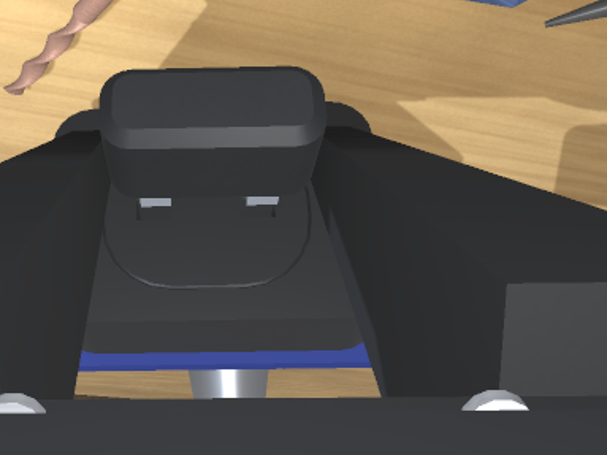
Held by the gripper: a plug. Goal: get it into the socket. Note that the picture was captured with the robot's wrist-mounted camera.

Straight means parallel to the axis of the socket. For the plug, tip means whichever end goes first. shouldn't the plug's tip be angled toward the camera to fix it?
yes

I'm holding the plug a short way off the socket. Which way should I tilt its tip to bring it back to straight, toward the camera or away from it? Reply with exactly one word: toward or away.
toward

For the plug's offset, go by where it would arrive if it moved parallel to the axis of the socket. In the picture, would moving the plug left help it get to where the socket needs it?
Yes

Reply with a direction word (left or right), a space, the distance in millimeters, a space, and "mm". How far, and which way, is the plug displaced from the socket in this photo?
right 0.7 mm

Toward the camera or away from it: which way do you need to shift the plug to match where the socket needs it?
Toward

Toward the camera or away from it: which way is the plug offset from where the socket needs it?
Away

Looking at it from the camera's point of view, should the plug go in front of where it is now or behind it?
front
